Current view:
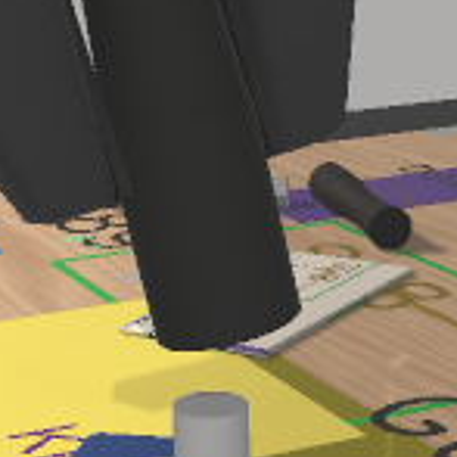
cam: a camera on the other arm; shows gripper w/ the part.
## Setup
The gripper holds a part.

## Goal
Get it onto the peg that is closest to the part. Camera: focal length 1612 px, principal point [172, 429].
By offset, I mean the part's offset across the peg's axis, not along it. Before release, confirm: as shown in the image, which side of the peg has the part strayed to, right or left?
Right

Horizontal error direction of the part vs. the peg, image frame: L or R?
R

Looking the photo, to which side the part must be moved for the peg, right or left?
Left

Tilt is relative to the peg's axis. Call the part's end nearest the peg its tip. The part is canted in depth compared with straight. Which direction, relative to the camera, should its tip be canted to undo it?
Away from the camera

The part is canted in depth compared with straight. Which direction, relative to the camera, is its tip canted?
Toward the camera

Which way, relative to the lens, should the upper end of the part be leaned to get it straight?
Toward the lens

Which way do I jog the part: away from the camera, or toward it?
toward

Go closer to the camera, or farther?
Closer.

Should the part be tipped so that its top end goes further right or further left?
right
